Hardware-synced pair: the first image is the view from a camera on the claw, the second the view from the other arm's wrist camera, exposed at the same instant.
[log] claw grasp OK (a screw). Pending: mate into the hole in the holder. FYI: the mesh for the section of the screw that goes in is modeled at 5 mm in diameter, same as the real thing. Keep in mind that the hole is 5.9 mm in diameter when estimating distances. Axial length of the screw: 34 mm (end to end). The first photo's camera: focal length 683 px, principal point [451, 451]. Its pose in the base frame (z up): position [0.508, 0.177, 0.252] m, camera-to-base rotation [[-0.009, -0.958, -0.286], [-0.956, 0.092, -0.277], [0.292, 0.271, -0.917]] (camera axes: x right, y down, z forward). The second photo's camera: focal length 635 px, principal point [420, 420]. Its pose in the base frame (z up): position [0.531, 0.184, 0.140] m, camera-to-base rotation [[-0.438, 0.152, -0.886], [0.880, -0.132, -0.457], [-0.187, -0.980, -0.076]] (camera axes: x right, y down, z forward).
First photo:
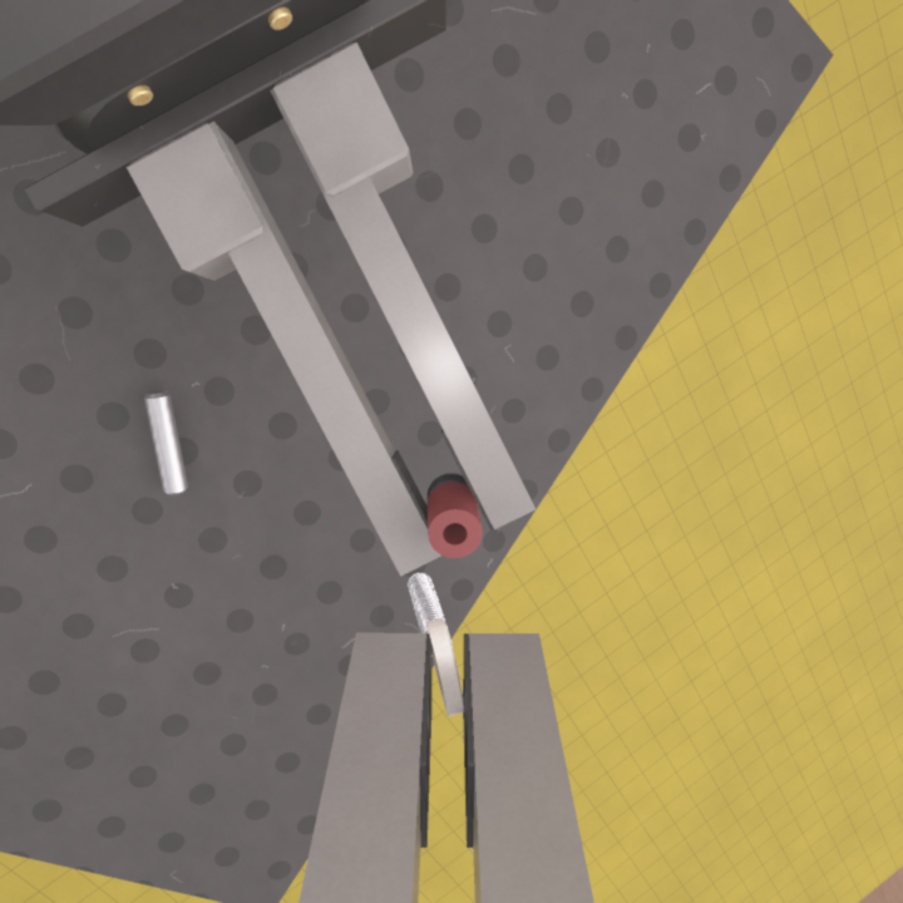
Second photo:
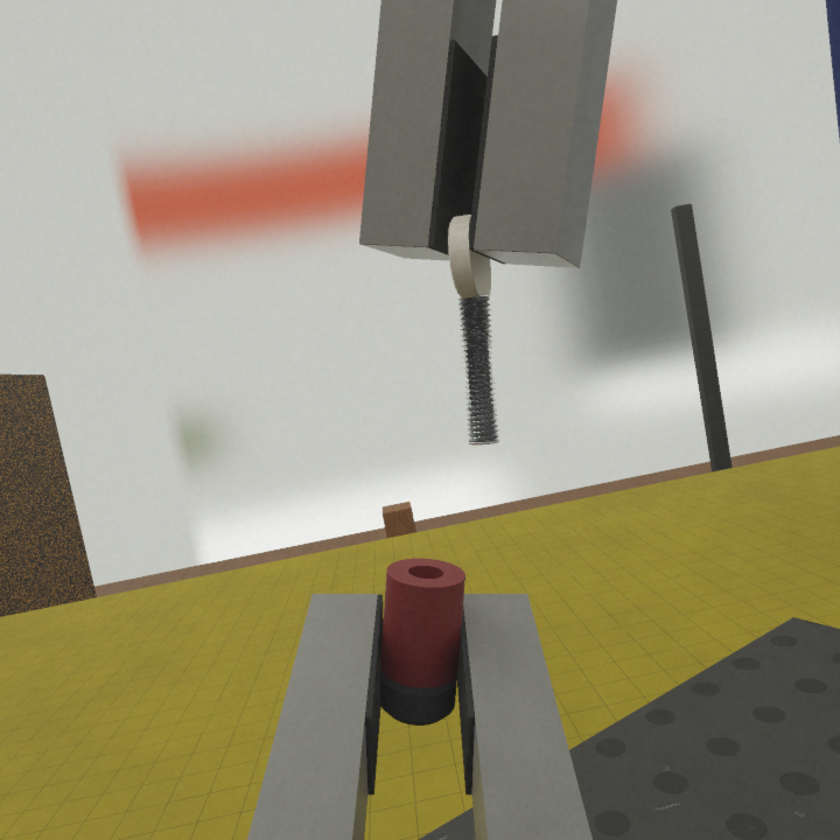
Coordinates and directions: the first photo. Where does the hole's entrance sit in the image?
[455, 534]
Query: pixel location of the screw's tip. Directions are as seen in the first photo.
[419, 582]
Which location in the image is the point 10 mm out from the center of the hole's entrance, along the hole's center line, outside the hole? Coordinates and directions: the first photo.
[457, 554]
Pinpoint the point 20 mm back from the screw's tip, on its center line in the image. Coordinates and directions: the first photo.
[437, 639]
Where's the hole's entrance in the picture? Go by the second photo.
[426, 572]
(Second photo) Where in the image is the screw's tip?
[483, 443]
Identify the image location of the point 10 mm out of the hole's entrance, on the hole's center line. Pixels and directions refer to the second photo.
[430, 513]
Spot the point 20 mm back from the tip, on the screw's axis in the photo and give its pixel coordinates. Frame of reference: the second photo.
[474, 312]
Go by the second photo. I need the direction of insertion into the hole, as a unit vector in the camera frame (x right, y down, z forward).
[-0.07, 0.99, 0.13]
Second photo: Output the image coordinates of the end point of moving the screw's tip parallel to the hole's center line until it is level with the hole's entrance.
[472, 585]
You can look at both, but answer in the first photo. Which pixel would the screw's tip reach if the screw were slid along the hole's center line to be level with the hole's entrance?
[419, 531]
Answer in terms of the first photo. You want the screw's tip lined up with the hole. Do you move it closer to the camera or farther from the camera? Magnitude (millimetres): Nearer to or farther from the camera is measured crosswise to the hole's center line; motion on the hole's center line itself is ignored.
1.2 mm farther
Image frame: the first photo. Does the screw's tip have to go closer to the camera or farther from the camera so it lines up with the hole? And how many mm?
1.2 mm farther
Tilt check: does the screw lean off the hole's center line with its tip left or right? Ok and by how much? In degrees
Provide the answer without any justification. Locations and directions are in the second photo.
8.5° right
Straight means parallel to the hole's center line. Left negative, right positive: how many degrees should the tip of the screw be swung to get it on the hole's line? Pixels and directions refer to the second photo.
-8.5°
